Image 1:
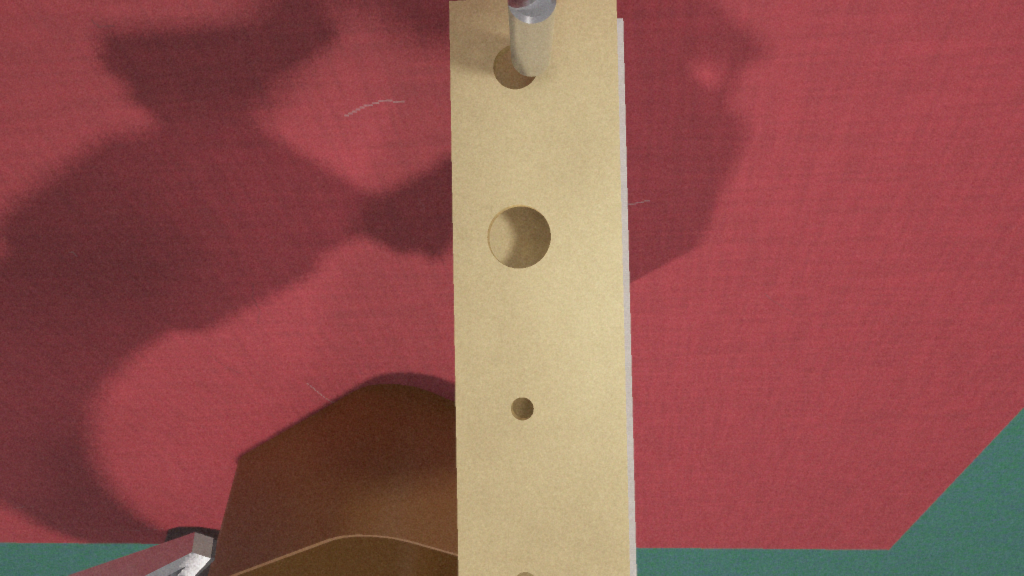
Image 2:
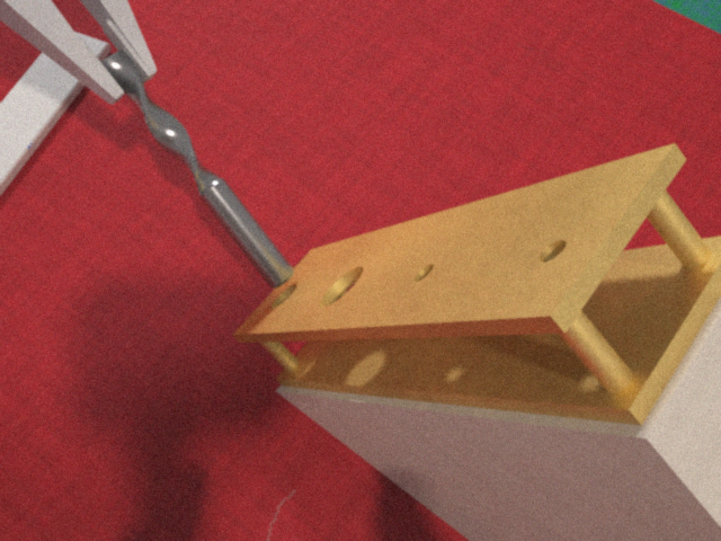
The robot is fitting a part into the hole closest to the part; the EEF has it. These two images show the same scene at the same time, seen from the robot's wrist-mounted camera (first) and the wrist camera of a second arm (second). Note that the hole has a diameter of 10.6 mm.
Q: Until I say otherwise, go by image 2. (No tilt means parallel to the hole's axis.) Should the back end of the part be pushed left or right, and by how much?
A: Left, 5°
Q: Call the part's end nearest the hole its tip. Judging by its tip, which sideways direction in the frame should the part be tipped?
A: Right
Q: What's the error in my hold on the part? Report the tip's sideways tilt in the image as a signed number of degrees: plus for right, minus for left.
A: -5°
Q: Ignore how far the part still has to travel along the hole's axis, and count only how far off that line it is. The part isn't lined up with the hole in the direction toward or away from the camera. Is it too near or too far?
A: Too far
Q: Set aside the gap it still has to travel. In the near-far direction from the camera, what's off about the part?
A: It's too far from the camera.
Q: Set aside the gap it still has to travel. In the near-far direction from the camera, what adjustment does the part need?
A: Move it nearer the camera.
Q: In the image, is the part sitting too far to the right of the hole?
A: Yes
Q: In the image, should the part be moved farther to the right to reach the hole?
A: No
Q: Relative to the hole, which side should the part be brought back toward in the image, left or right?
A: Left
